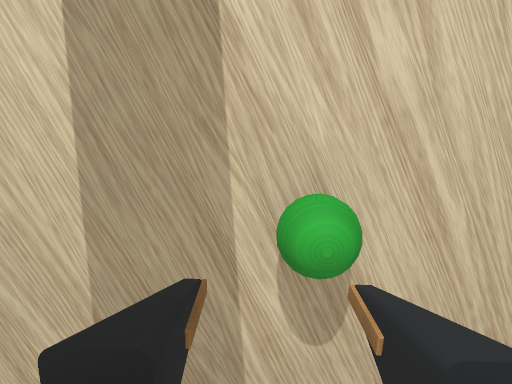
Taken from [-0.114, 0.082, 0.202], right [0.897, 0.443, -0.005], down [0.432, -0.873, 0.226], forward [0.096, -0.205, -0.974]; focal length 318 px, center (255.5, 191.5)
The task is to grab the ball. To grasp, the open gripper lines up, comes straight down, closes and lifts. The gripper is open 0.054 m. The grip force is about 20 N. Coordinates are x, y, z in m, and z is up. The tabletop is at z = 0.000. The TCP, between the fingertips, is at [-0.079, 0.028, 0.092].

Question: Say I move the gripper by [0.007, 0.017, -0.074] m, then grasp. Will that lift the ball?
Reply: No
